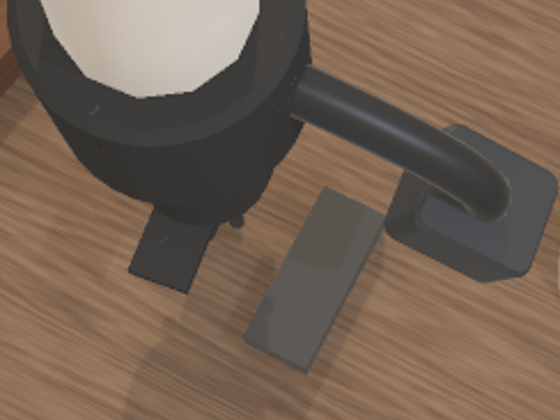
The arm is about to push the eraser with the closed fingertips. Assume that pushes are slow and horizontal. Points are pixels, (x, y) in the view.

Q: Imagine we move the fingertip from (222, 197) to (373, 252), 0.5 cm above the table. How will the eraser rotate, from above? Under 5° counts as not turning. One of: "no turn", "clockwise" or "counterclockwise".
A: clockwise
